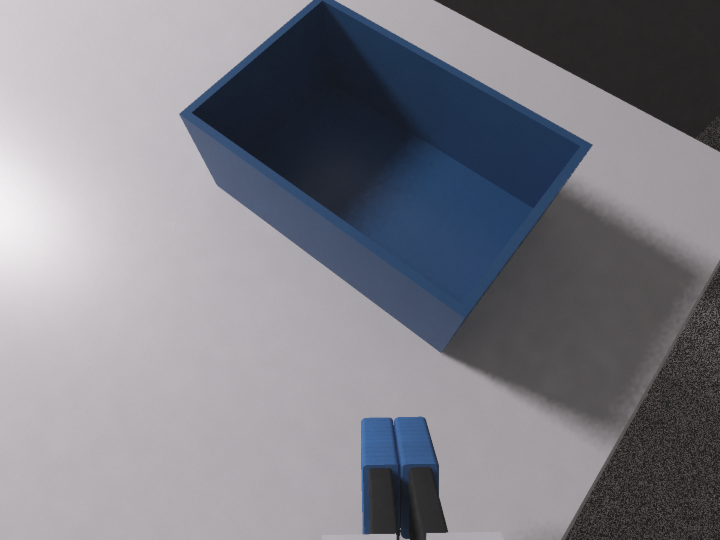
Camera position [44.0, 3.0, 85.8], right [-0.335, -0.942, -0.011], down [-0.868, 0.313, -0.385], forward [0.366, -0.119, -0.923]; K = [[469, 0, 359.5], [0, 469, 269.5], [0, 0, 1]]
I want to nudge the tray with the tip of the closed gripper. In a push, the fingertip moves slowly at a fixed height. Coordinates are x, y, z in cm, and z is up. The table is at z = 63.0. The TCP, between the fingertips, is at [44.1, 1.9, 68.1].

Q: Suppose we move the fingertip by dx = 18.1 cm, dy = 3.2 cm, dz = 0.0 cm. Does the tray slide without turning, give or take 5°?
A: No.

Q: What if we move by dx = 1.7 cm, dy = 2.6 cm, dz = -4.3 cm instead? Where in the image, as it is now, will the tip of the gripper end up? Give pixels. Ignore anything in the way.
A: [319, 436]

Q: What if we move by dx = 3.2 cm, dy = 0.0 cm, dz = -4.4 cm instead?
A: [363, 382]

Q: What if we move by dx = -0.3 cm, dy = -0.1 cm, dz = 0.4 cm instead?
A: [401, 457]

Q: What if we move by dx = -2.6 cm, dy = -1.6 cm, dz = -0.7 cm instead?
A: [463, 510]

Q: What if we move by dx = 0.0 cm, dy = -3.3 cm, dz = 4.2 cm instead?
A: [513, 402]

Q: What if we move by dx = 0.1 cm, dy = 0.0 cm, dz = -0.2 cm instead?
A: [392, 447]
